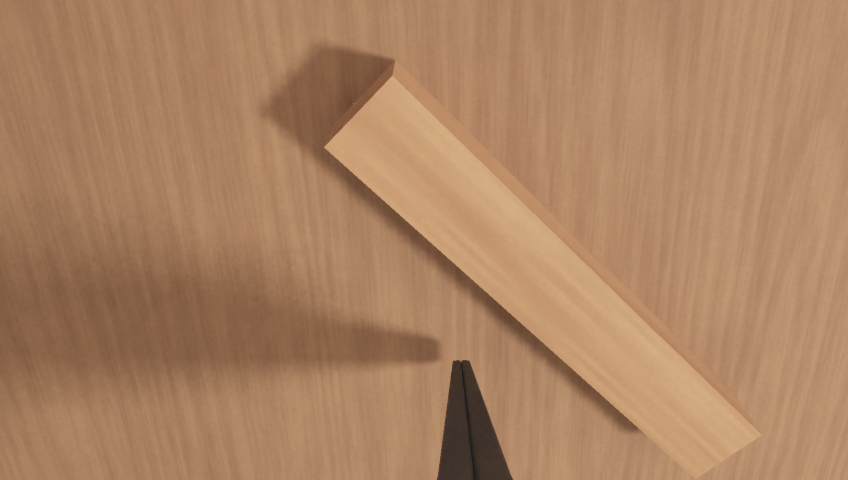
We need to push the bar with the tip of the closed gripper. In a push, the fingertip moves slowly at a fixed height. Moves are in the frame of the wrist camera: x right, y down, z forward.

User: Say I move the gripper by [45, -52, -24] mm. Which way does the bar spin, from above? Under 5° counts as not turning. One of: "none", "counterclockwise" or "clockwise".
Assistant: clockwise
